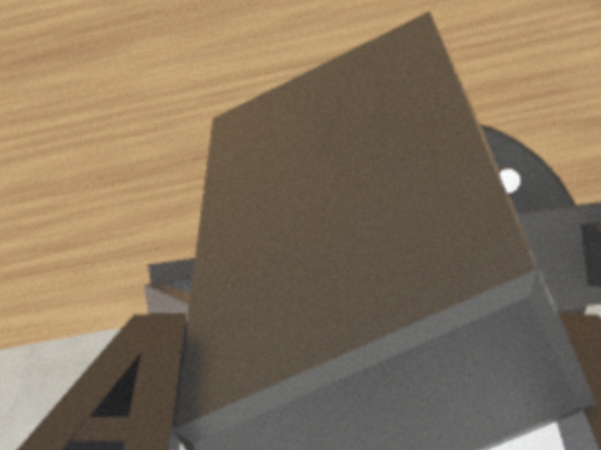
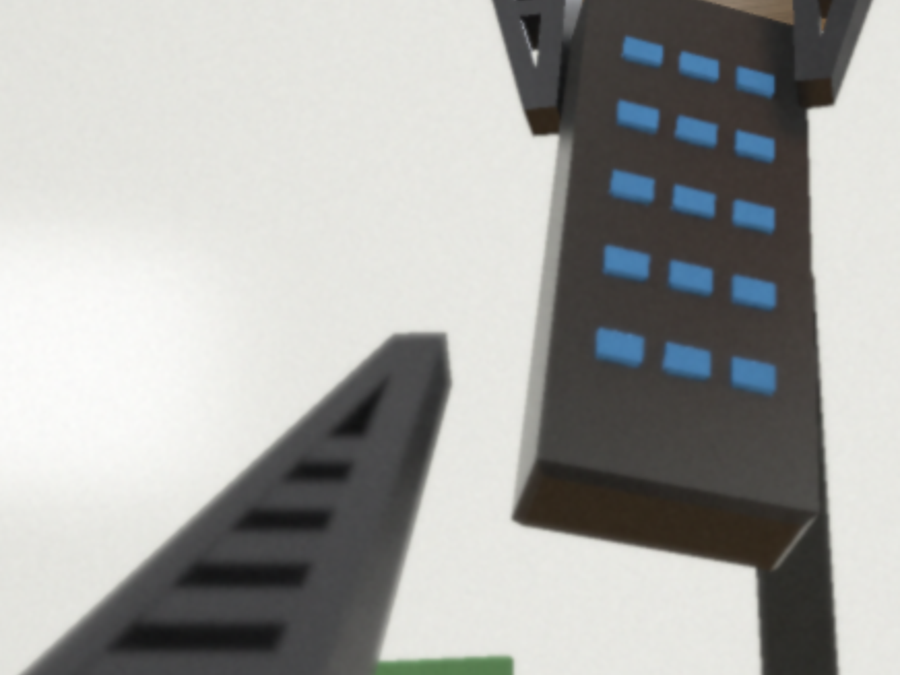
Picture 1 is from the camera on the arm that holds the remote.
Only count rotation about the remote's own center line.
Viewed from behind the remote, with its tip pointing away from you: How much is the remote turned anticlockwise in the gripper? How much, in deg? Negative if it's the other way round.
+27
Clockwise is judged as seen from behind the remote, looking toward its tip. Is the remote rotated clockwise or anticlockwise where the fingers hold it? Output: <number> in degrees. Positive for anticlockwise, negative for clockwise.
+27
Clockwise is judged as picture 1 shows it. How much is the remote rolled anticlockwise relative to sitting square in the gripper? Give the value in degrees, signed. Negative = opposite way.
+27
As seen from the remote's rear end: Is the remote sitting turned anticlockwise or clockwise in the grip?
Anticlockwise
